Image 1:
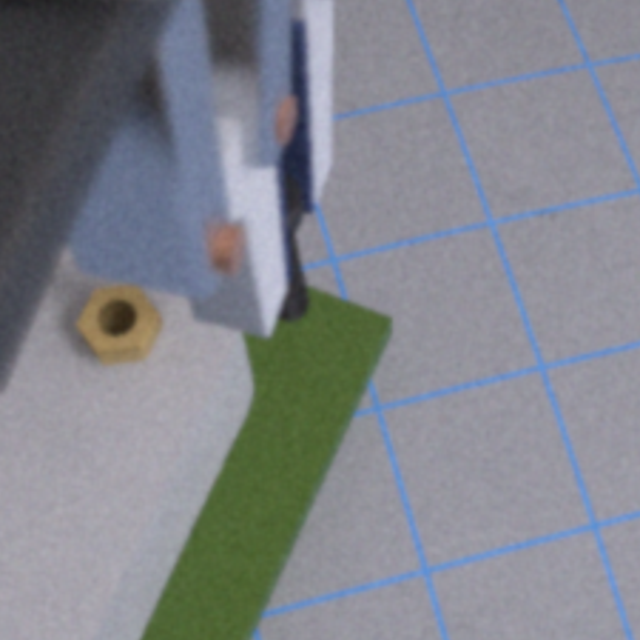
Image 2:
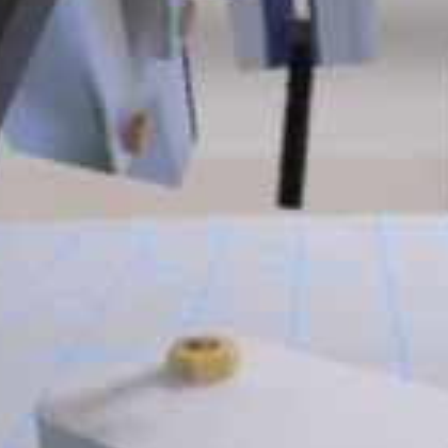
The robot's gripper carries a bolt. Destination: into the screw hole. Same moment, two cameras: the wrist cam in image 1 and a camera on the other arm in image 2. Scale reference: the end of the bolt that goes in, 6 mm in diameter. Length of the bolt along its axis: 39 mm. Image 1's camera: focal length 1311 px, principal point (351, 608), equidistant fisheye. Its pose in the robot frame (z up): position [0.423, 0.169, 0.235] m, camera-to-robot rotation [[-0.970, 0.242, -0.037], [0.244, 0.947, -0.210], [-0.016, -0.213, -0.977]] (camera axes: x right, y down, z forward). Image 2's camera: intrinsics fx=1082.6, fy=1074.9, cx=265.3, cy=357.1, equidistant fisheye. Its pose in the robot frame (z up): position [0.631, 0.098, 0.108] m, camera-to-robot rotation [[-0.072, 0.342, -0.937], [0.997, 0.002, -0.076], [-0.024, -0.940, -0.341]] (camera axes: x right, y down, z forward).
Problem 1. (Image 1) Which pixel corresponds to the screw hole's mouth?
(117, 317)
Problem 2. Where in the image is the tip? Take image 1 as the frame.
(289, 304)
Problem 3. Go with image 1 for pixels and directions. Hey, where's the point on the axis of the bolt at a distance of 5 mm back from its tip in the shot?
(286, 292)
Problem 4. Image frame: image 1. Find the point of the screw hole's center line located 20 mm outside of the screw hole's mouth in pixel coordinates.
(93, 262)
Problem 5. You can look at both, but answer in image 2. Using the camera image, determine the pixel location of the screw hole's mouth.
(202, 345)
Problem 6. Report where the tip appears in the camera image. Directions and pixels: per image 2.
(289, 206)
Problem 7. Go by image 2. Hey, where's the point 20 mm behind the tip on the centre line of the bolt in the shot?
(297, 111)
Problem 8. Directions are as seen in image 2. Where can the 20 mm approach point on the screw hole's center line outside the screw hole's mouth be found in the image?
(197, 242)
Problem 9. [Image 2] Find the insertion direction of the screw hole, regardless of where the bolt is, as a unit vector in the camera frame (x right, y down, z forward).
[0.02, 0.94, 0.34]
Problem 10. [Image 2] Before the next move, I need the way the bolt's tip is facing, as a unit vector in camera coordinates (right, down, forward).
[-0.08, 0.92, 0.39]
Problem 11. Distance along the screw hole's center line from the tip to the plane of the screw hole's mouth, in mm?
21.0 mm
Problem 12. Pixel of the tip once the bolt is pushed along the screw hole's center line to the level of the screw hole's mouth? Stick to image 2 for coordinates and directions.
(291, 303)
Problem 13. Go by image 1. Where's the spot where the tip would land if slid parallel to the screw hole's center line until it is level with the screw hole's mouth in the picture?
(297, 360)
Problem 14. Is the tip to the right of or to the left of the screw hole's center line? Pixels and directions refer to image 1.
Right
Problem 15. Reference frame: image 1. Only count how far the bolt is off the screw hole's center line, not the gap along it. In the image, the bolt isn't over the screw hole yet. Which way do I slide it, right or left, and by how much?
Left, 26.2 mm
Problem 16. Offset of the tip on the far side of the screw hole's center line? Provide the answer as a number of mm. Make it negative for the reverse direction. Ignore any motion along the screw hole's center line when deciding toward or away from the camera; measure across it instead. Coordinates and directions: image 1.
-16.7
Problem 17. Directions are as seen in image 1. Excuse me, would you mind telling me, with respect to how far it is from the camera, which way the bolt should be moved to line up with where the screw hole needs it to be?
Farther from the camera
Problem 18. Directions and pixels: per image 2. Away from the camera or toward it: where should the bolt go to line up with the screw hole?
Toward it
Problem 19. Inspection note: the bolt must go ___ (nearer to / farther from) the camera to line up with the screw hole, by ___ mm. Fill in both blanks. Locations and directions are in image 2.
Nearer to, 25.4 mm
